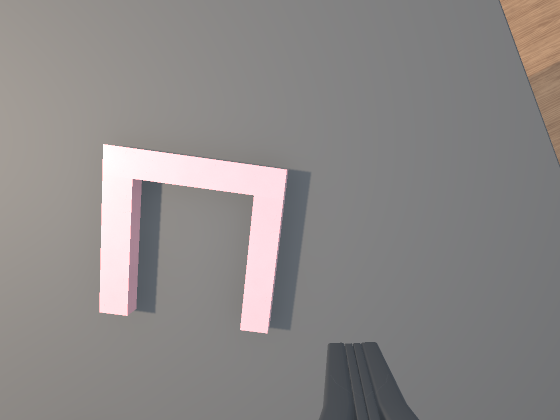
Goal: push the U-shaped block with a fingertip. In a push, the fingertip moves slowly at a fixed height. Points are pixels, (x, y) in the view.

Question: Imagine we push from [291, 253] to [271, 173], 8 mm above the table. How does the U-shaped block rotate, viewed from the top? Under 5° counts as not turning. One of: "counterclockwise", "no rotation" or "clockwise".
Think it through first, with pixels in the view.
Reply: In the view, it goes mostly up.
The center of mass is at [193, 224].
The push's line passes right of the center of mass.
Pushing up, right of the center of mass, turns it counterclockwise.
Answer: counterclockwise
